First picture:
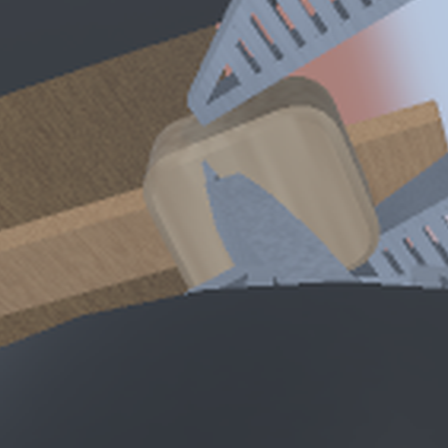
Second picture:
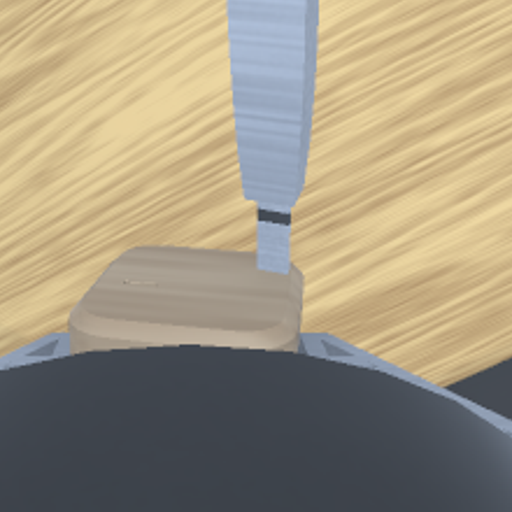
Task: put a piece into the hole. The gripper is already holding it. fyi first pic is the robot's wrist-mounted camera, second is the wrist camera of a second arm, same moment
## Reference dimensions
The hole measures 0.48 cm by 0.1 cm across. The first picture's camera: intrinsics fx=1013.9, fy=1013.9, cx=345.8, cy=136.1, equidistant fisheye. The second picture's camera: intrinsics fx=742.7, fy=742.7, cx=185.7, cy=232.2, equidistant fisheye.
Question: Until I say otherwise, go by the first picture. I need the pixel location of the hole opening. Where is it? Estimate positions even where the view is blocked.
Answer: (294, 251)

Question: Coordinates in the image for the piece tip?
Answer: (206, 174)

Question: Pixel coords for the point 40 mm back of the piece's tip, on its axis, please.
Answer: (287, 273)

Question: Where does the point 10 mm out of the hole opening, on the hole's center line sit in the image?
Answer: (296, 283)

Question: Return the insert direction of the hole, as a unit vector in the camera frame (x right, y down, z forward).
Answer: [-0.08, -0.35, 0.93]

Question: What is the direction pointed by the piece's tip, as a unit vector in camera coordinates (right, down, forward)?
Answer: [-0.35, -0.24, 0.90]

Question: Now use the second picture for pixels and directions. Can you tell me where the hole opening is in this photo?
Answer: (140, 283)

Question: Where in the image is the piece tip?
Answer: (273, 270)

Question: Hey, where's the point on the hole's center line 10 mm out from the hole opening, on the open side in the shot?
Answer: (139, 212)

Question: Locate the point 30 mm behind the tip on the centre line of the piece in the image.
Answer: (274, 67)

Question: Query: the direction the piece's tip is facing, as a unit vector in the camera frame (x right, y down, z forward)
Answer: [0.06, 0.83, 0.56]

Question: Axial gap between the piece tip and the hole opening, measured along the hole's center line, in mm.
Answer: 0.8 mm

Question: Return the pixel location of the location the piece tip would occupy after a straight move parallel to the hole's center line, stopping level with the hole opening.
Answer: (272, 276)

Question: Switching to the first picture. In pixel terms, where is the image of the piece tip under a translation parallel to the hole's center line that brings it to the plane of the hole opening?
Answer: (206, 172)

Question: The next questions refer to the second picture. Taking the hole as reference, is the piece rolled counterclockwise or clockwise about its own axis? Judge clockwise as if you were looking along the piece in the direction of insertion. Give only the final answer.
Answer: Clockwise

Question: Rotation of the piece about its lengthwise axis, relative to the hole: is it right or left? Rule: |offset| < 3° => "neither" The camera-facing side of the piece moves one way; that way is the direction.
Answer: Left

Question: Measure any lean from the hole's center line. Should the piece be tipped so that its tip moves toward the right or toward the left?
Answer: Its tip should move toward the left.

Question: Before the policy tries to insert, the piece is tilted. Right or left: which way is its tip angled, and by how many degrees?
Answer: Right, 3 degrees

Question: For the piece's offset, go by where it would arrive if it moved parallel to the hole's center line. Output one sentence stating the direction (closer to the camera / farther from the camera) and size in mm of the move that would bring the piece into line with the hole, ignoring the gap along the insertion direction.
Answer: Move it 4.1 mm closer to the camera.

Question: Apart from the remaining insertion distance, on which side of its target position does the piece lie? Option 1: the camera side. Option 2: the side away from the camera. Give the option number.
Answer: 2

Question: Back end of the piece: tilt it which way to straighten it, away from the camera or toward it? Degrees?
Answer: Away from the camera, 16°

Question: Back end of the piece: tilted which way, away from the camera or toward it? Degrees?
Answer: Toward the camera, 16°

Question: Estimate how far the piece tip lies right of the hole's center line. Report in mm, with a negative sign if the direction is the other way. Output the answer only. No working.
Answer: 18.2

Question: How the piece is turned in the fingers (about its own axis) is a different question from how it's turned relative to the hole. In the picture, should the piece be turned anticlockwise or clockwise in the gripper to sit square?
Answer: clockwise

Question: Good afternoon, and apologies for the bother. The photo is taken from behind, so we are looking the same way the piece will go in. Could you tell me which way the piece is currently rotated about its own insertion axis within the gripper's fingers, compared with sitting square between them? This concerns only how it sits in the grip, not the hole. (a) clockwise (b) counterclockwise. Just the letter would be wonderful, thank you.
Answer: b

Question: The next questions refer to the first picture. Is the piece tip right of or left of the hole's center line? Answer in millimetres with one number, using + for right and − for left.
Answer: -13.3
